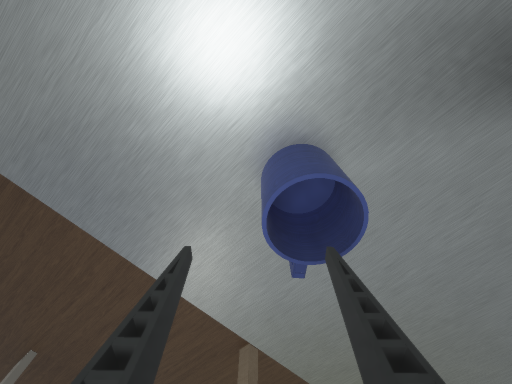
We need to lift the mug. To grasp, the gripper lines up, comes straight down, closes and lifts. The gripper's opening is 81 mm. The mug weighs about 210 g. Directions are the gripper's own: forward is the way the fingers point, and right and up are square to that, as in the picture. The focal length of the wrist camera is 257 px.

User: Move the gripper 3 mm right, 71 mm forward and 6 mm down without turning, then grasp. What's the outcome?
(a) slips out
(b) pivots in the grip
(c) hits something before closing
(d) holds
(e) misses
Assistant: d

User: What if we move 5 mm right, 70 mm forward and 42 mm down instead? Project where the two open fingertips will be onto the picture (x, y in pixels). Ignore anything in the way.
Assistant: (220, 241) and (308, 241)

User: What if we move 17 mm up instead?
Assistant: (188, 228) and (329, 228)

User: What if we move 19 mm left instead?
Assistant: (160, 252) and (294, 253)

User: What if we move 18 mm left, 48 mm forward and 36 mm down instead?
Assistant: (188, 251) and (285, 251)

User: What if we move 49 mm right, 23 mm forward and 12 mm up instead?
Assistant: (271, 215) and (393, 216)

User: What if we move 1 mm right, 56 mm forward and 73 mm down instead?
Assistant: (215, 278) and (303, 278)

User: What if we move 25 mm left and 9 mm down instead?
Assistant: (152, 263) and (283, 264)
